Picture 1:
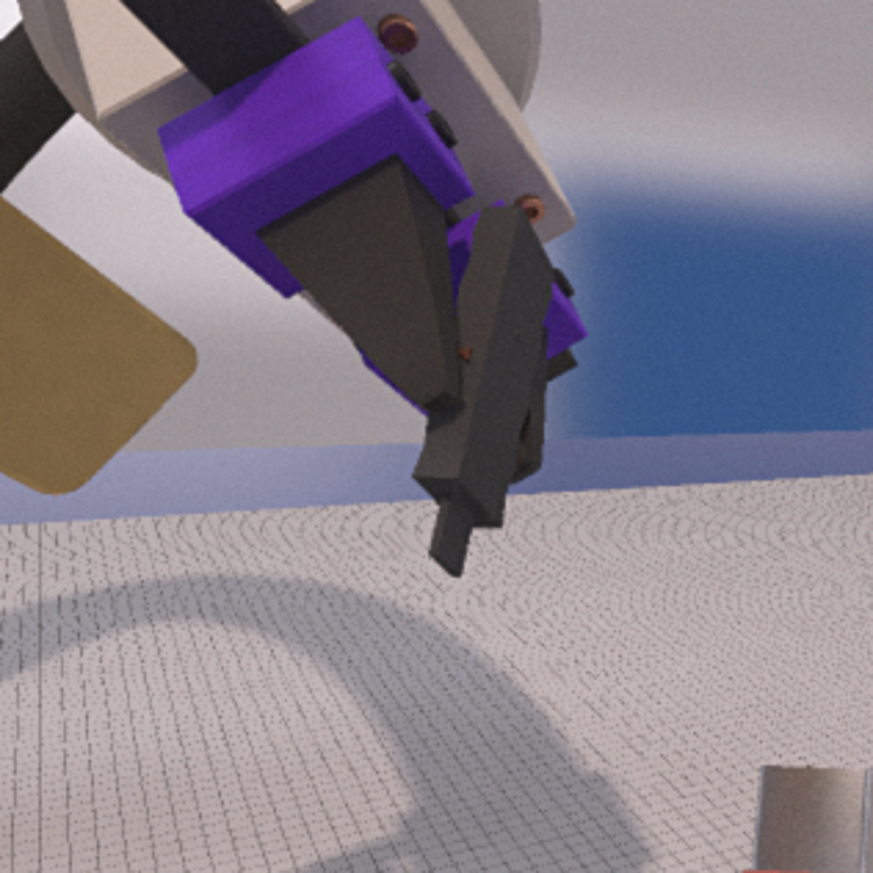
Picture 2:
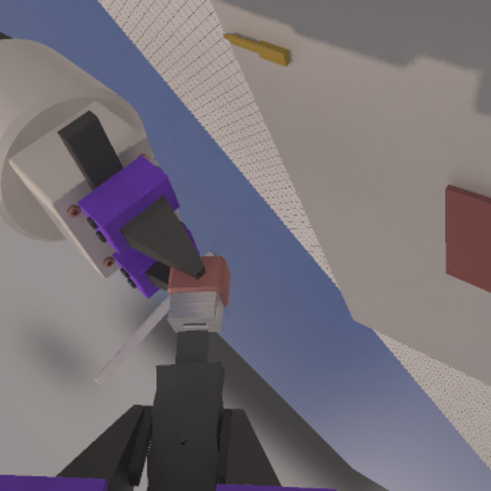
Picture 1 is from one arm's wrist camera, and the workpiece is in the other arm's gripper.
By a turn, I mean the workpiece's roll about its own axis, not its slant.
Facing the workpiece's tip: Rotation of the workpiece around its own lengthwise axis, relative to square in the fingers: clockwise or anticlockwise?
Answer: Clockwise

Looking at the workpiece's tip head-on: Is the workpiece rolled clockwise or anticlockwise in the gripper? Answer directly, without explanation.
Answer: Clockwise

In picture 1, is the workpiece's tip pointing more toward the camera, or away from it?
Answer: Toward
